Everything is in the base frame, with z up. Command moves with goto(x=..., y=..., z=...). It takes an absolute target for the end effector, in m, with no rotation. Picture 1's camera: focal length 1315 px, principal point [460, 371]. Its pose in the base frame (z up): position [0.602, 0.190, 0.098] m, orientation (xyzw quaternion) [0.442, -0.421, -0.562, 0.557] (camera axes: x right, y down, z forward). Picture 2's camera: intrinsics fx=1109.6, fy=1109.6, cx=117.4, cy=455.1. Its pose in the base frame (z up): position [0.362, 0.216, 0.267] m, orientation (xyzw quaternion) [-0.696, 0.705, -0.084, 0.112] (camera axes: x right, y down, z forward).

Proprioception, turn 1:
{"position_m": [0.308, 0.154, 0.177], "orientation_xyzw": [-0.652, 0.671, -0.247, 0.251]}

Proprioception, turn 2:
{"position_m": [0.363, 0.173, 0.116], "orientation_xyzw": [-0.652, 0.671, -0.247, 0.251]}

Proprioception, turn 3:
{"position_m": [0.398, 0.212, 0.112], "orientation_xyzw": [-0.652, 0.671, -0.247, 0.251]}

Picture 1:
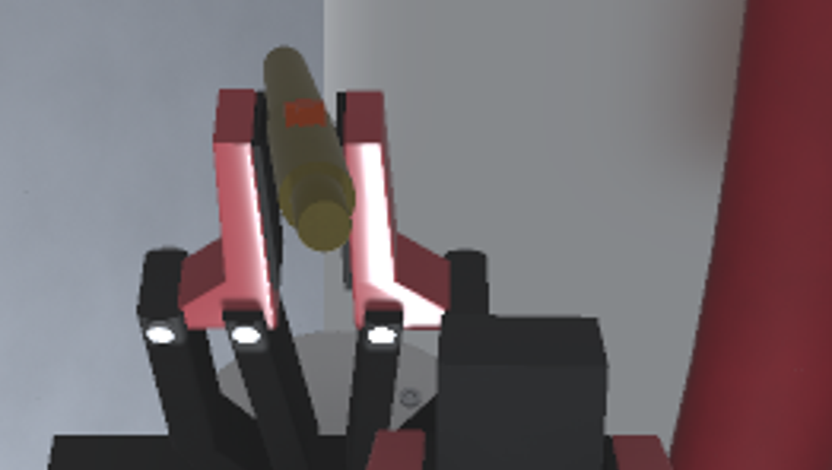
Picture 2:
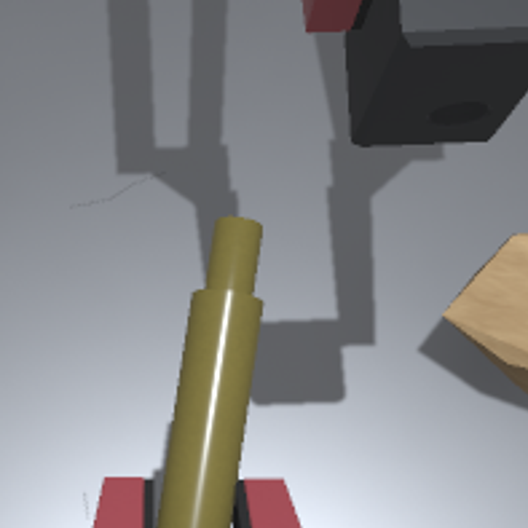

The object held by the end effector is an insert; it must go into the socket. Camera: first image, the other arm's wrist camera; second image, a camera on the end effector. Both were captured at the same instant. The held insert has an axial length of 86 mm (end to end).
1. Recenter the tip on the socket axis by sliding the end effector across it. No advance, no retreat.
goto(x=0.396, y=0.185, z=0.130)
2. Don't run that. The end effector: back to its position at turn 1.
goto(x=0.308, y=0.154, z=0.177)
